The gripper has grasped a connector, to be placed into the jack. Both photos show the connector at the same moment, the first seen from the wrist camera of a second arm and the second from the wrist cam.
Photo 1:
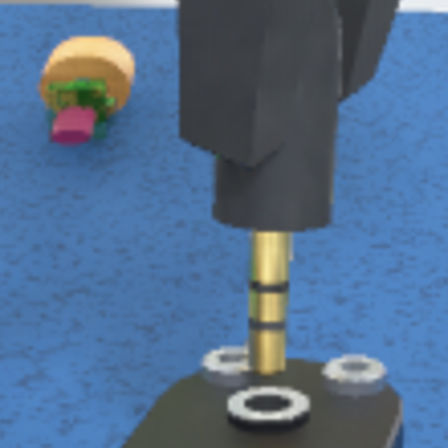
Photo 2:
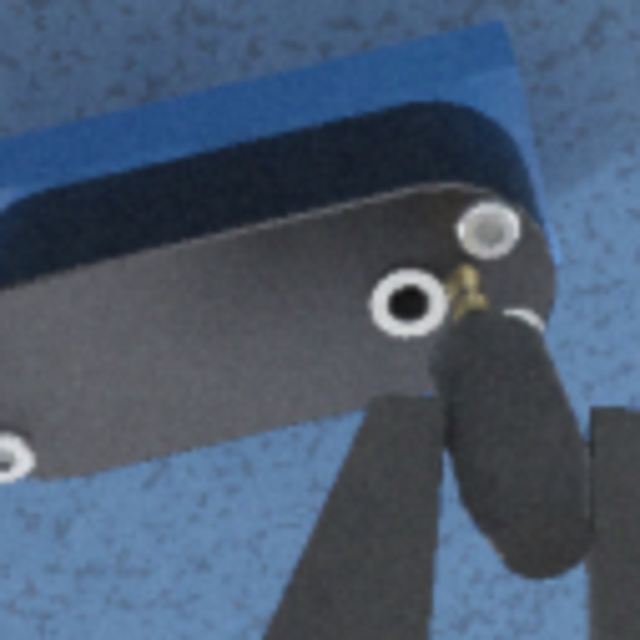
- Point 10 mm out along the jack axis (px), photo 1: [266, 294]
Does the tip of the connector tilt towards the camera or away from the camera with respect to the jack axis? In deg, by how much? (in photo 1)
Towards, 4°
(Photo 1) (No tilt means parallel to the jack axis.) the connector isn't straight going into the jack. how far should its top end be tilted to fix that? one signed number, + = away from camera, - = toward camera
-4°
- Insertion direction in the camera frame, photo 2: [-0.11, -0.43, 0.90]
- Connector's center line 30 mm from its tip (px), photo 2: [527, 483]
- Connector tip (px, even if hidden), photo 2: [462, 280]
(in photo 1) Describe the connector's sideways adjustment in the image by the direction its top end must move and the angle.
Left, 3°
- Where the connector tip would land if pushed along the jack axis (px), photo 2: [461, 276]
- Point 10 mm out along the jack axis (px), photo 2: [414, 361]
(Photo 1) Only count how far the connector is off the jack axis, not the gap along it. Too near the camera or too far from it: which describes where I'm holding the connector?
Too far from it.
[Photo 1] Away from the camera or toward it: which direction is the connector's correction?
Toward the camera.
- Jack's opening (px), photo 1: [268, 403]
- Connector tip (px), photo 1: [265, 371]
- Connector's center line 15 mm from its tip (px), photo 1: [272, 206]
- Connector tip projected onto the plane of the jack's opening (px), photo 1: [265, 379]
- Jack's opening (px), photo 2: [408, 304]
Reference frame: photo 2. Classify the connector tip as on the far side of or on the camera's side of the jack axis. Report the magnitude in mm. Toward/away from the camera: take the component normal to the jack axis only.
Camera's side, 2.2 mm
